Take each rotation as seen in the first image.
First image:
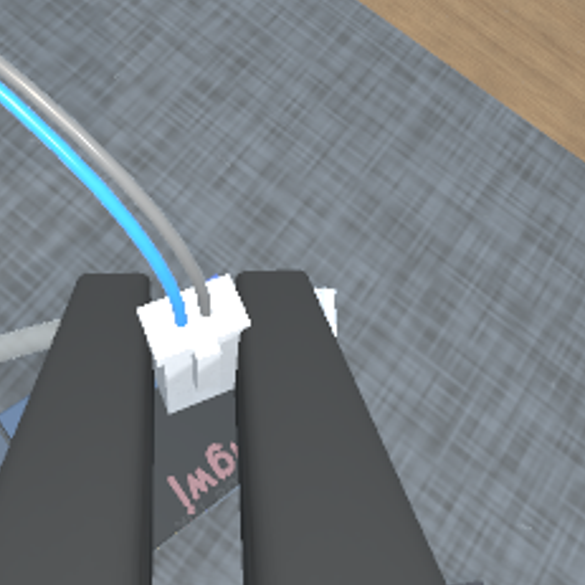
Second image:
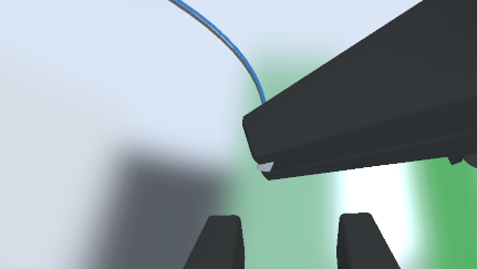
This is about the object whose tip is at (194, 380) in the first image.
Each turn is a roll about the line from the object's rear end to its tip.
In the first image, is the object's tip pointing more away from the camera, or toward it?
Away
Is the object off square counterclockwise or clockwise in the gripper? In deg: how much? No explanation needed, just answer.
Counterclockwise, 20.8°
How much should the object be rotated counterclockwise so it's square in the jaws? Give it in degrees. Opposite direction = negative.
-20.8
